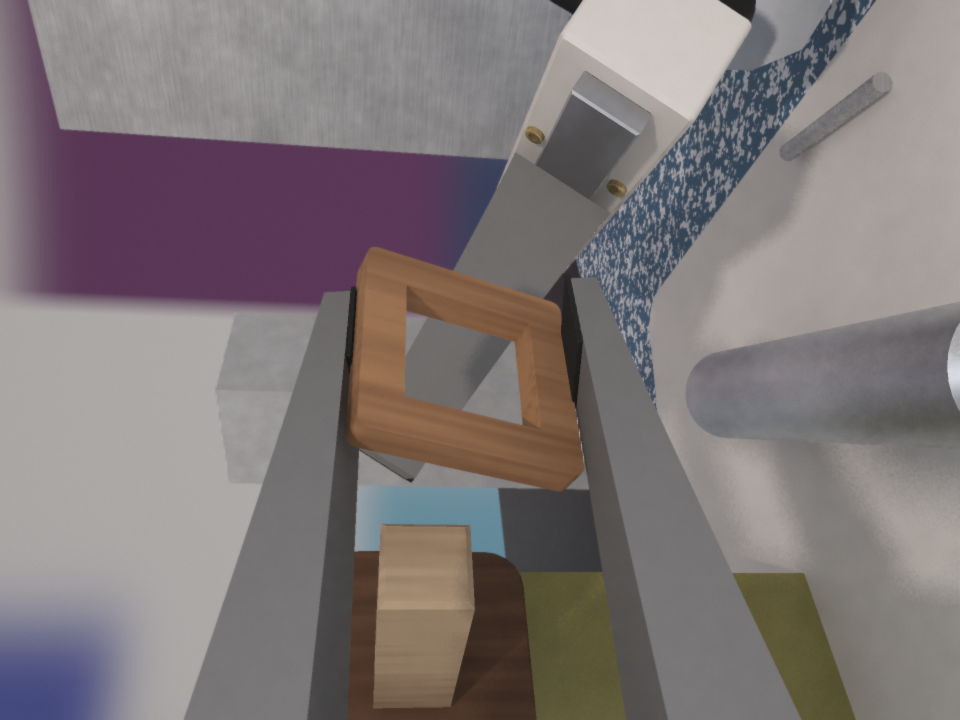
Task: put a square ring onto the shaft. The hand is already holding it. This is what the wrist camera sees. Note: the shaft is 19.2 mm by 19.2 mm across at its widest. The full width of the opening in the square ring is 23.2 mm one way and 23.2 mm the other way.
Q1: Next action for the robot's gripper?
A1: Swing the square ring's rear end 19 deg left, pivoting on its leading end. Move the square ring 8.0 mm closer to the camera. Then guide it straight on.

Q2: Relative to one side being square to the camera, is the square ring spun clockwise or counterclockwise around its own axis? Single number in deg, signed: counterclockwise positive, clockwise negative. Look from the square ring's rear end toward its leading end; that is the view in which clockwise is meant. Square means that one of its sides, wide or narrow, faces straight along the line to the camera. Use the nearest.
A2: +28

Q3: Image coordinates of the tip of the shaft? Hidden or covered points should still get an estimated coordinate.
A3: [426, 562]

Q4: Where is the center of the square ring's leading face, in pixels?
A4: [458, 376]

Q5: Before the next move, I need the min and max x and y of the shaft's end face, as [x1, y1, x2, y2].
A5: [384, 526, 469, 600]

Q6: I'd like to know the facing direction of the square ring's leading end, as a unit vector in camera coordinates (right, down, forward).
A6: [-0.43, 0.60, 0.68]

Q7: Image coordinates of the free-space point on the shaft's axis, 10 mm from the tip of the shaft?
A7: [430, 537]

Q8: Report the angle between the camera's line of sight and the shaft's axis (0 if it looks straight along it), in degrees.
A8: 28 deg

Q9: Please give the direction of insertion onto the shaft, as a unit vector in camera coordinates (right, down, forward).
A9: [-0.12, 0.67, 0.74]

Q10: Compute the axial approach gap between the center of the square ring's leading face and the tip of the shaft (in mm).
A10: 49.6 mm

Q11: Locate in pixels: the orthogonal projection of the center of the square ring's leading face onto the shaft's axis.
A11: [447, 412]

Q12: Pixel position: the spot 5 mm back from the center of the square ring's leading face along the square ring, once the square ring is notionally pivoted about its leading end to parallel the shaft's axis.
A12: [461, 356]

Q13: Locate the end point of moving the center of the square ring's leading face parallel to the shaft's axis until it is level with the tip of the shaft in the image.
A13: [435, 529]
